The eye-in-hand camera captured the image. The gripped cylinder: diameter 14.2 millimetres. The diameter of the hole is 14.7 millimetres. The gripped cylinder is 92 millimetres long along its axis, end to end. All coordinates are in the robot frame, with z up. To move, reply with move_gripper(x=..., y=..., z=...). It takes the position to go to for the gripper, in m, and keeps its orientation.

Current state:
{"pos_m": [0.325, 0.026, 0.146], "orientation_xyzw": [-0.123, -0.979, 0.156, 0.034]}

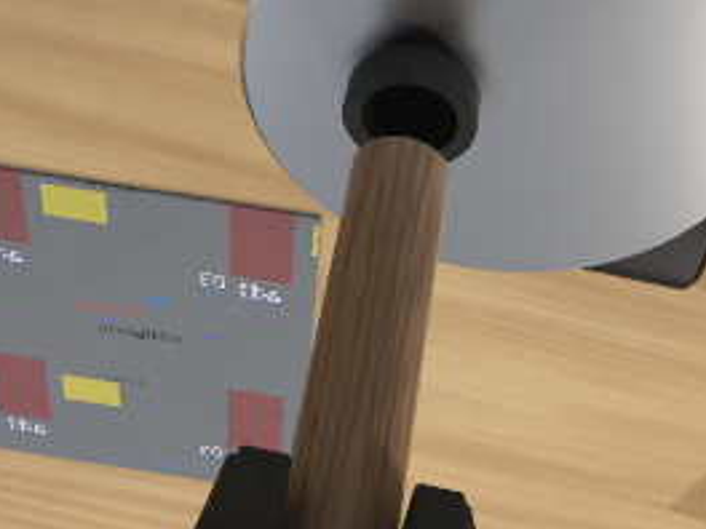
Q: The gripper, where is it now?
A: [0.325, 0.026, 0.146]

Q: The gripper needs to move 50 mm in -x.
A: move_gripper(x=0.275, y=0.026, z=0.146)
